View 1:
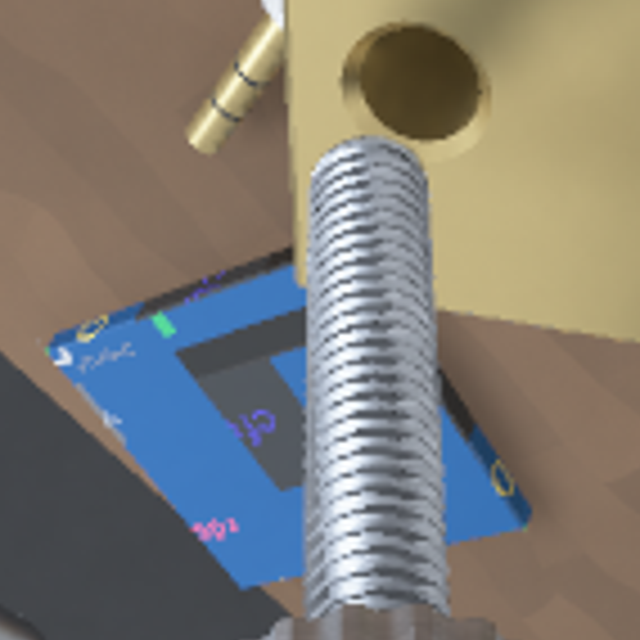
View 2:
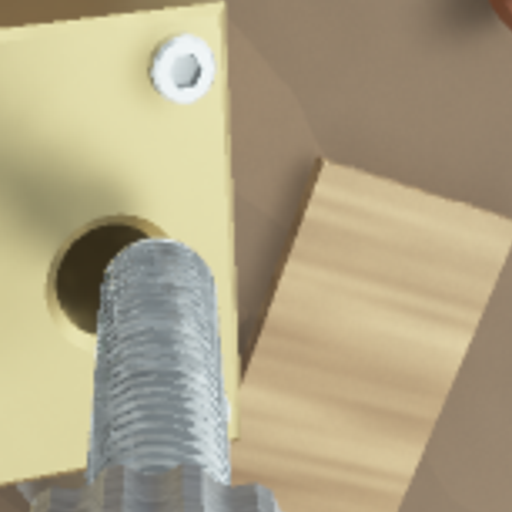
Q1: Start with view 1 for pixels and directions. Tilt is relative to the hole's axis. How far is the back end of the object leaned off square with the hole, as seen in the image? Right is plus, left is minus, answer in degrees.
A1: 16°
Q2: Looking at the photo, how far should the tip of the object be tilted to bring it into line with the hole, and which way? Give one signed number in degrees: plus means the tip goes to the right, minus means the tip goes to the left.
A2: 16°
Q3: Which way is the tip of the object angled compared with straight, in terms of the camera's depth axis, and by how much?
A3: Away from the camera, 6°
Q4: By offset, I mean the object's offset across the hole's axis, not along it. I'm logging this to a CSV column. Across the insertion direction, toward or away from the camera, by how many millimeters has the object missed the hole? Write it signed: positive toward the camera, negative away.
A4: -3.5
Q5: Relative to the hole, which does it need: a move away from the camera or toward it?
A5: toward
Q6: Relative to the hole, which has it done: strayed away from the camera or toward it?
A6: away
